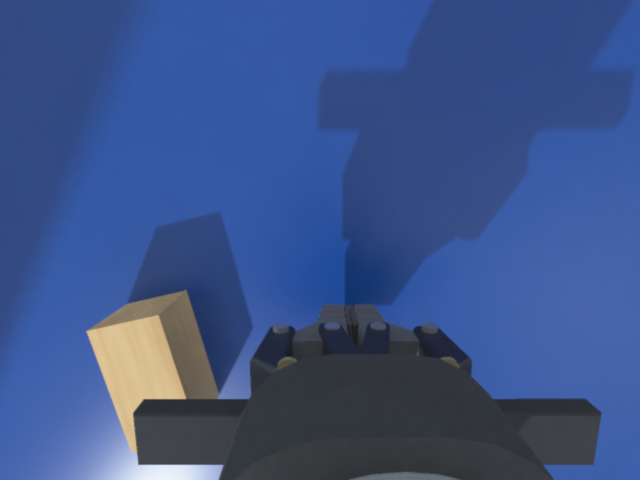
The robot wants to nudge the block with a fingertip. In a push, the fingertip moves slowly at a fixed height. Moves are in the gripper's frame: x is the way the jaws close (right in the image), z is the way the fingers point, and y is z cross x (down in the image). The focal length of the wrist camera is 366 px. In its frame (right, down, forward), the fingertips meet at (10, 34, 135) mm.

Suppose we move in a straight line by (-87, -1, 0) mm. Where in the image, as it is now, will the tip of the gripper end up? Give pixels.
(111, 329)

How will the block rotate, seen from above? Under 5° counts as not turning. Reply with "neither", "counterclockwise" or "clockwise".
counterclockwise
